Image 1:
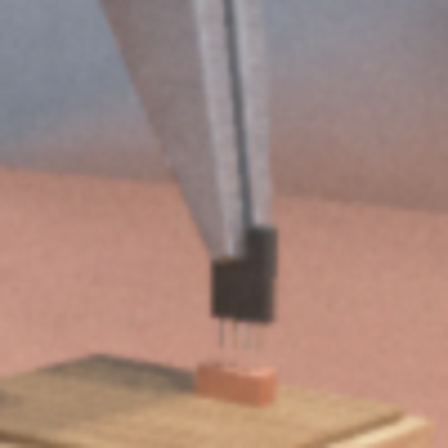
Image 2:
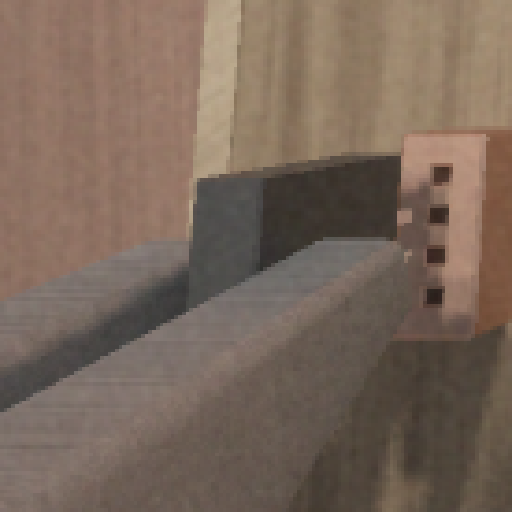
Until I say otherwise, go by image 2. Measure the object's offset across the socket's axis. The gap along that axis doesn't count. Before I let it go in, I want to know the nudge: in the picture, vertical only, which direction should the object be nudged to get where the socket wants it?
Down
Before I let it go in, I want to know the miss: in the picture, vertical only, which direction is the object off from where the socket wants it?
Up
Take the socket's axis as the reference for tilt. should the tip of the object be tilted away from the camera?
no
